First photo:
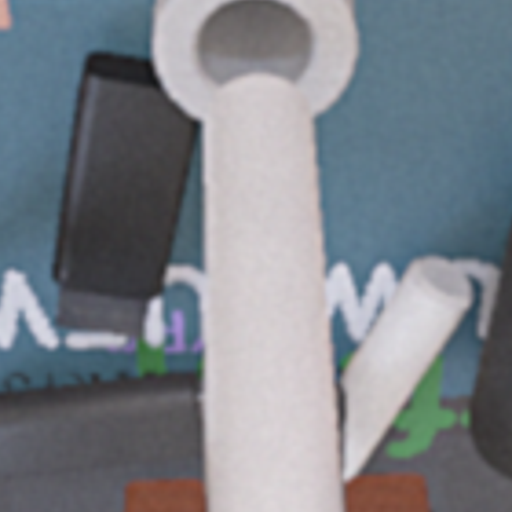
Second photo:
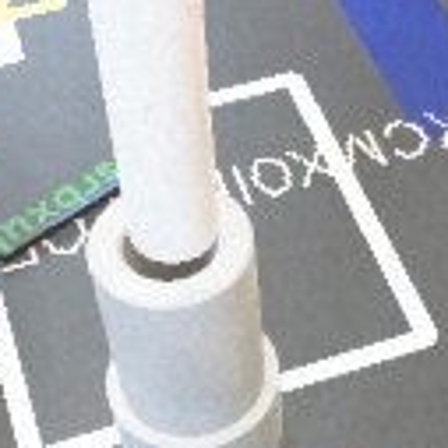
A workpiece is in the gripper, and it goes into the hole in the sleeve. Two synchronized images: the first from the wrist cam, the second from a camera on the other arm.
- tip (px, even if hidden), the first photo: (257, 111)
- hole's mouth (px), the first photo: (255, 51)
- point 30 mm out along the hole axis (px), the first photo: (258, 237)
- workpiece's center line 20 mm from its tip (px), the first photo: (263, 245)
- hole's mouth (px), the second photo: (170, 240)
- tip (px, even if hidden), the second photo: (174, 232)
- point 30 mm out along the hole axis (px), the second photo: (138, 54)
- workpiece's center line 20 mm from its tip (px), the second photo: (159, 114)
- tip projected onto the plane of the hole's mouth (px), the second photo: (179, 261)
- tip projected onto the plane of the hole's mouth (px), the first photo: (257, 81)
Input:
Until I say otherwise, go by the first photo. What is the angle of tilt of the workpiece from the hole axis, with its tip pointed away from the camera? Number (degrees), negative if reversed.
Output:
-3
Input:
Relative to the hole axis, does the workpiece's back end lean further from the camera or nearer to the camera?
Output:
further
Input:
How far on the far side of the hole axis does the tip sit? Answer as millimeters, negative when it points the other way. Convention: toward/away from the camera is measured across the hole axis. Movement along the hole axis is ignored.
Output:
3.6
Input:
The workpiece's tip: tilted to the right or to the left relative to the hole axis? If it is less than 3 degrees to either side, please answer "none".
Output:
none
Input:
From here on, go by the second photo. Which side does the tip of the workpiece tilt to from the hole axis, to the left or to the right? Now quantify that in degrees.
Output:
1 degree left
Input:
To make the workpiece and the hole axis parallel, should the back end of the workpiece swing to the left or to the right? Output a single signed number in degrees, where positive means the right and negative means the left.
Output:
-1
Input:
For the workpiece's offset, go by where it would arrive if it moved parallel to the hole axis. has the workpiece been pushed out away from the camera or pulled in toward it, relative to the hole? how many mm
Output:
pulled in toward the camera, 3.6 mm
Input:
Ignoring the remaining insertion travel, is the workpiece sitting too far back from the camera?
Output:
No.
